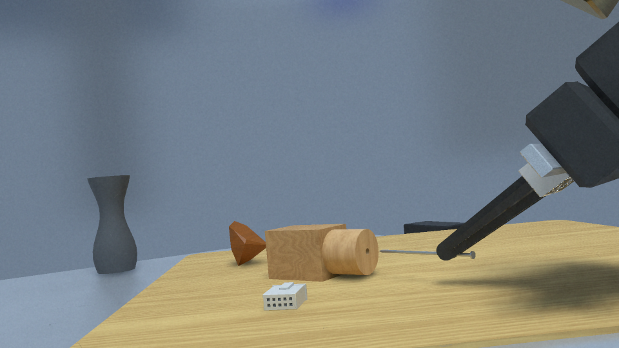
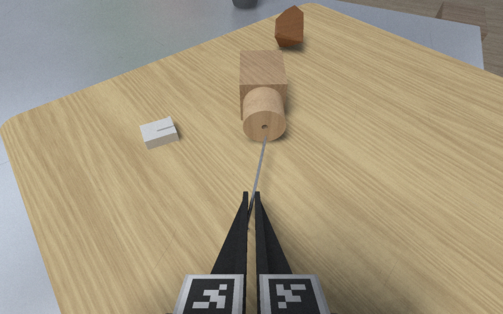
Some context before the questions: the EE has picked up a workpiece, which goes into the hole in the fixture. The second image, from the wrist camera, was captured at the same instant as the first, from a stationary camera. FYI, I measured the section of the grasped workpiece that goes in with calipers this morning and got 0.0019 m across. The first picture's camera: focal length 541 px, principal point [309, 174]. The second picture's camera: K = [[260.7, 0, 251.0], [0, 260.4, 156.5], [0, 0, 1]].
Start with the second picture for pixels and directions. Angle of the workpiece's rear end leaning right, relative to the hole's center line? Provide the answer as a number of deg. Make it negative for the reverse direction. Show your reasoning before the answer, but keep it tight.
Leading end at [266, 135]
50 mm back along its center line: [252, 199]
If it were straight, that would be at [270, 201]
The difference has a component of 18.4 px left
At about 1.82 px/mm, that's 18.4 / 1.82 = 10.1 mm
Its rear end leans asin(10.1 / 50) = 12° that way, so its leading end points right
Answer: -12
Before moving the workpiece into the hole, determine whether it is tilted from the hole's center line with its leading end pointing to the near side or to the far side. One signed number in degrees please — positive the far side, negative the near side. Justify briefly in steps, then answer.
Leading end at [266, 135]
50 mm back along its center line: [252, 199]
If it were straight, that would be at [270, 201]
The difference has a component of 1.1 px to the near side
At about 0.91 px/mm, that's 1.1 / 0.91 = 1.2 mm
Its rear end leans asin(1.2 / 50) = 1° that way, so its leading end points to the far side
Answer: 1
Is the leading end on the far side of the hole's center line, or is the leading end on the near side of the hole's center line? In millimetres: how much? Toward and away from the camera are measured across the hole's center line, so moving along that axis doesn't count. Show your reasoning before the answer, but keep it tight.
The second picture: leading end at [266, 135], hole at [264, 127]
The first picture: leading end at [379, 251], hole at [367, 251]
Let g be the gap along the axis, d the offset away from the second picture's camera, and s the offset to the right in the second picture
s ≈ 0.5 mm
In the second picture it looks 5.6 mm out along the axis: 0.7 g + 0.71 d = 5.6
In the first picture it looks -0.4 mm across the axis (down is positive): 0.97 d - 0.25 s = -0.4
Solving: g = 8.3 mm, d = -0.3 mm
Answer: 0.3 mm to the near side
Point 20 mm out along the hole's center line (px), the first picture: [395, 251]
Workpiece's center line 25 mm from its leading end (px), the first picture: [410, 252]
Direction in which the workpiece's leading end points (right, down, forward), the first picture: [-0.67, 0.07, 0.74]
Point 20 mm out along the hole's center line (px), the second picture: [266, 148]
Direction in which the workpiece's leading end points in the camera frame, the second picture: [0.19, -0.76, 0.62]
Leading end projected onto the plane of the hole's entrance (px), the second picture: [265, 126]
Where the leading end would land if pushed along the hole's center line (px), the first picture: [367, 250]
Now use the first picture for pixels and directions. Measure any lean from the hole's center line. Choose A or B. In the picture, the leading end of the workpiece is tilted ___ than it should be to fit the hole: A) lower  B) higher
B
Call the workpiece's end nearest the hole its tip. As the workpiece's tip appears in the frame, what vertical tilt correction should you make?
Tip tilted down
